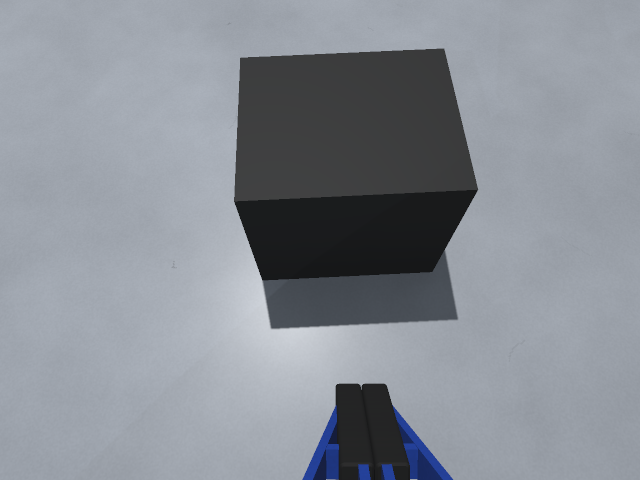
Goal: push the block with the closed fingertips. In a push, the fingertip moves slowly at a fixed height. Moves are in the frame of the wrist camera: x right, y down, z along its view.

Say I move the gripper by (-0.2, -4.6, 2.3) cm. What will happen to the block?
It slides along with almost no turn.
